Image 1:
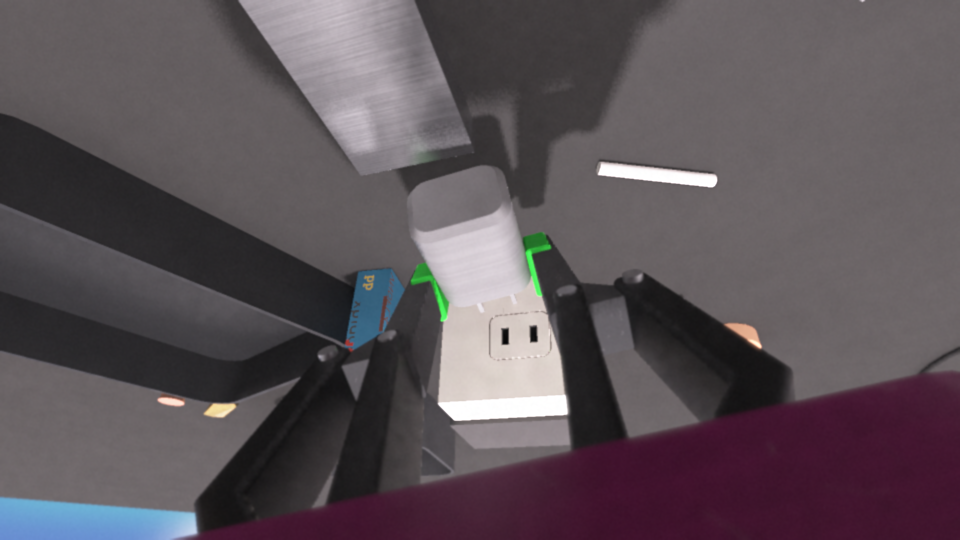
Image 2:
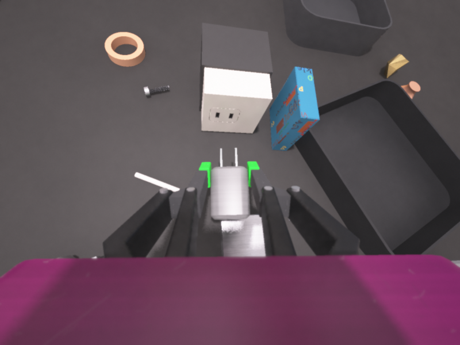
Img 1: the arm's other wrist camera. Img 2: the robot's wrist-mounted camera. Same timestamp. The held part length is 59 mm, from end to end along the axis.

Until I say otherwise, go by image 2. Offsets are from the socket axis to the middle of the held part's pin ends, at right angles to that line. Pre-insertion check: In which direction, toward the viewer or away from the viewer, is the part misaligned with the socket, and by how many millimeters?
Toward the viewer, 1.6 mm
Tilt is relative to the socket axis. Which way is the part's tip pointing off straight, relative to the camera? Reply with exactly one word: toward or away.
toward
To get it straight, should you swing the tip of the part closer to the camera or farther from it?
farther
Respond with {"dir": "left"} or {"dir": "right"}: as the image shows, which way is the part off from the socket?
{"dir": "right"}
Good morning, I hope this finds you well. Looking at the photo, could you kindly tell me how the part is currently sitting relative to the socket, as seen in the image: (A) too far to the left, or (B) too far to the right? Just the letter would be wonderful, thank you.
B
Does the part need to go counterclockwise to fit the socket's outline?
No
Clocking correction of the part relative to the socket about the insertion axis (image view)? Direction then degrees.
CW 10.2 deg
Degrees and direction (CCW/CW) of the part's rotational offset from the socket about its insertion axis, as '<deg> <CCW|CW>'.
10.2 CCW
